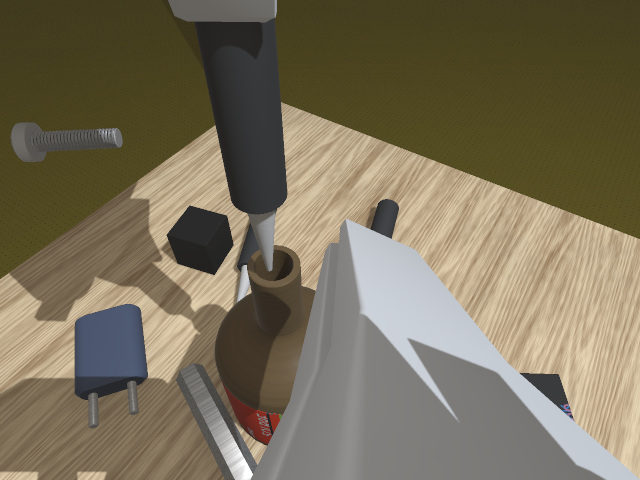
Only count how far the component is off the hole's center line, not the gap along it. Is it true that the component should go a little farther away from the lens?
Yes
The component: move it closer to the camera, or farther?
Farther
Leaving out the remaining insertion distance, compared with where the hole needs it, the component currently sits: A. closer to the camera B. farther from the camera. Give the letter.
A
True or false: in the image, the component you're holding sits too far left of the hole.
True
